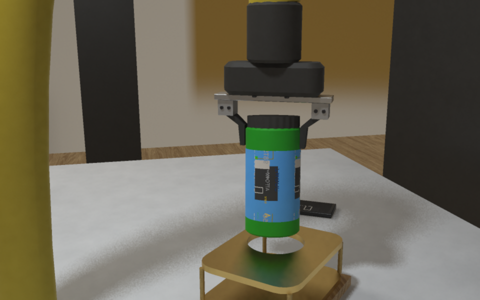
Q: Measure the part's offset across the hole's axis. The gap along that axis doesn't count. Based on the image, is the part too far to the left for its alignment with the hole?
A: Yes
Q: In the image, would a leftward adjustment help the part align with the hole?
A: No
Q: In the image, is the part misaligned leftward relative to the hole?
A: Yes
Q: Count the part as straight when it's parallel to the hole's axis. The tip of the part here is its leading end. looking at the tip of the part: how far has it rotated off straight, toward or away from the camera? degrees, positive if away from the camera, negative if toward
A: -7.3°
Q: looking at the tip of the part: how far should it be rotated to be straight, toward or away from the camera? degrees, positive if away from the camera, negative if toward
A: +7.3°
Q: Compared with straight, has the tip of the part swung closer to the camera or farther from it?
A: closer
